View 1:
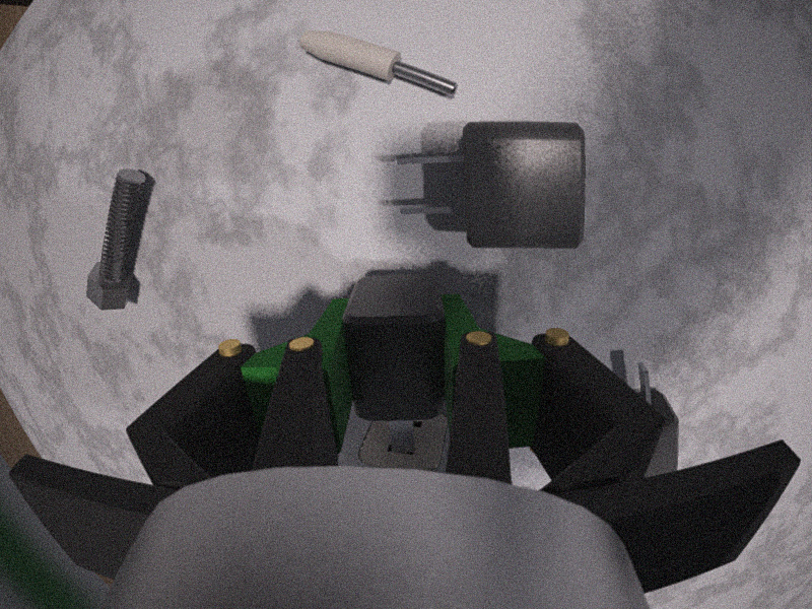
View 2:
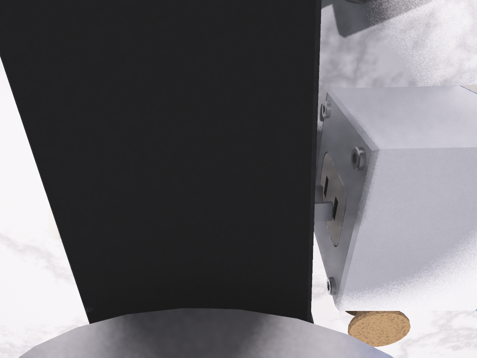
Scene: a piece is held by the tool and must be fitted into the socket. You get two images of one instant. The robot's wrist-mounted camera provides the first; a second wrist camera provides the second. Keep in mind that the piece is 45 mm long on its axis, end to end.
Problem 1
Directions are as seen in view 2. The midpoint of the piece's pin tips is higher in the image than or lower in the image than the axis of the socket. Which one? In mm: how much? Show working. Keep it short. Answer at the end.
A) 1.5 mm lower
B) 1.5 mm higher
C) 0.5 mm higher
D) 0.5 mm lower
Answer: Leading end at (327, 201), socket at (330, 197)
Gap along the axis ≈ 1.6 mm
Pushed straight in, it lands at (332, 201)
Its miss has a component of 4.6 px toward the bottom of the picture
Scale that way ≈ 2.97 px/mm
Offset = 4.6 / 2.97 = 1.5 mm
So: A
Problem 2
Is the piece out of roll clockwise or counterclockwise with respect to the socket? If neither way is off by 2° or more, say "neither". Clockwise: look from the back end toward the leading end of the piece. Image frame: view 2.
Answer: counterclockwise
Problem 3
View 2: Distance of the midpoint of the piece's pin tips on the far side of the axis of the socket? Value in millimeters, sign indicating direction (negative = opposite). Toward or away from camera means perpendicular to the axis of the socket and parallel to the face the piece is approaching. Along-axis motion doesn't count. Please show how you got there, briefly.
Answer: View 2: leading end at (327, 201), socket at (330, 197)
View 1: leading end at (403, 437), socket at (405, 435)
Let g be the gap along the axis, d the offset away from view 2's camera, and s the offset downward in view 2
s ≈ 1.5 mm
In view 2 it looks 1.0 mm out along the axis: 0.97 g + 0.26 d = 1.0
In view 1 it looks -0.5 mm across the axis (right is positive): -0.43 d - 0.9 s = -0.5
Solving: g = 1.6 mm, d = -2.0 mm
So: -2.0
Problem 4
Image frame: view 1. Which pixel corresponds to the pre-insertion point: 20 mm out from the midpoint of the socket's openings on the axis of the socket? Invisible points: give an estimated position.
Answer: (405, 380)
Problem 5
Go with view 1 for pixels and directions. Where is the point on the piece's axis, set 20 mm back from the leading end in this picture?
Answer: (399, 380)
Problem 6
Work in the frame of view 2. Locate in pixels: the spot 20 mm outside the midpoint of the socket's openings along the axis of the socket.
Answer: (271, 198)
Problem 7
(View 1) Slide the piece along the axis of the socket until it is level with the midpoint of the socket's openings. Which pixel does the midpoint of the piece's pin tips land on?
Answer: (403, 441)
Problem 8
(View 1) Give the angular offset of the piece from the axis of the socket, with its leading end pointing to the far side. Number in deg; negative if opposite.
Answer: 0
